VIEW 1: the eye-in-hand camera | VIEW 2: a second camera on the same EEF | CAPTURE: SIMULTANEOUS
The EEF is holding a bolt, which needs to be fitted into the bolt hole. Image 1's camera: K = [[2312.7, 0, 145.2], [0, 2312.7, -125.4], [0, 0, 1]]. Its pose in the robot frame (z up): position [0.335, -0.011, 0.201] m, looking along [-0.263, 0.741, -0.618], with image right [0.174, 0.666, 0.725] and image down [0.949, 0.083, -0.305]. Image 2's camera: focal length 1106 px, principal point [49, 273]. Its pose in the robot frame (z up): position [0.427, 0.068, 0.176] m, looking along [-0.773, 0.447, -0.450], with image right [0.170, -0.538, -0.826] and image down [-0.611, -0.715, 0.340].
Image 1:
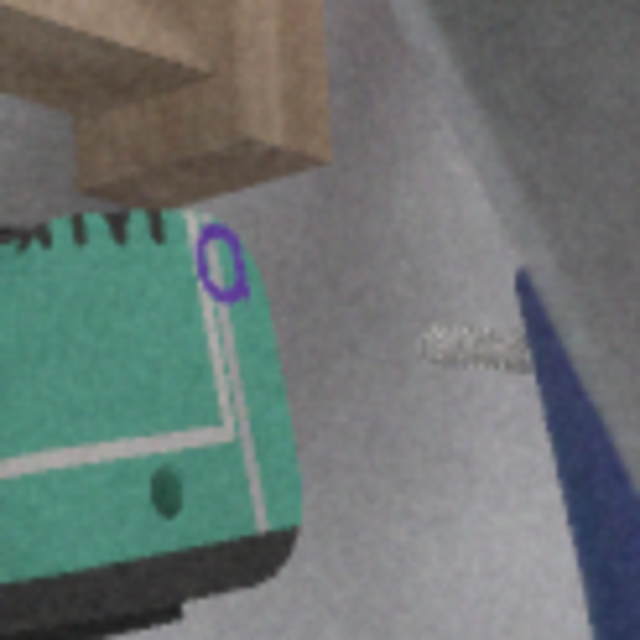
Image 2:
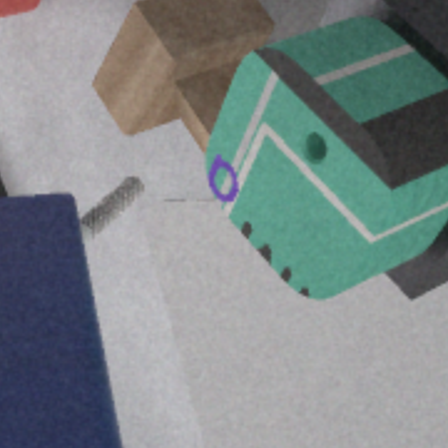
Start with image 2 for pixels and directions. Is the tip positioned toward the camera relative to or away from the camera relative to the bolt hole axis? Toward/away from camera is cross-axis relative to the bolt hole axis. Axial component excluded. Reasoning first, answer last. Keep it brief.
Image 2: tip at [135, 186], bolt hole at [313, 147]
Image 1: tip at [433, 344], bolt hole at [171, 493]
Let g be the gap along the axis, d the offset away from image 2's camera, and s the offset downward in image 2
s ≈ -3.7 mm
In image 2 it looks 22.3 mm out along the axis: 0.75 g + 0.66 d + 0.01 s = 22.3
In image 1 it looks -7.0 mm across the axis (down is positive): -0.84 d - 0.54 s = -7.0
Solving: g = 20.4 mm, d = 10.7 mm
Answer: Away

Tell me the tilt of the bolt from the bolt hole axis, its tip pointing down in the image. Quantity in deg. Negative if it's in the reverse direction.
-13

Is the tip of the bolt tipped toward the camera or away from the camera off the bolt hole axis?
Away

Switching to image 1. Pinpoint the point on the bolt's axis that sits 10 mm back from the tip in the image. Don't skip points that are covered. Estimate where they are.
[512, 350]

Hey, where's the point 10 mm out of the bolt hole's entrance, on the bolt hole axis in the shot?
[271, 474]

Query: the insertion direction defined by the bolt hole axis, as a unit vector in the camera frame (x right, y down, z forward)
[-0.72, 0.30, 0.62]

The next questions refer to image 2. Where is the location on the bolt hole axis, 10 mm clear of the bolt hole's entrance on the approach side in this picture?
[255, 170]

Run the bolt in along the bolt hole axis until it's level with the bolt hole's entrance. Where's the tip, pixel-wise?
[253, 140]

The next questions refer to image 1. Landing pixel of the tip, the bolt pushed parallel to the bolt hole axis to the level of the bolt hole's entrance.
[228, 390]

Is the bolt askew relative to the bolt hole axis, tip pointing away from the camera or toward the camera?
Away
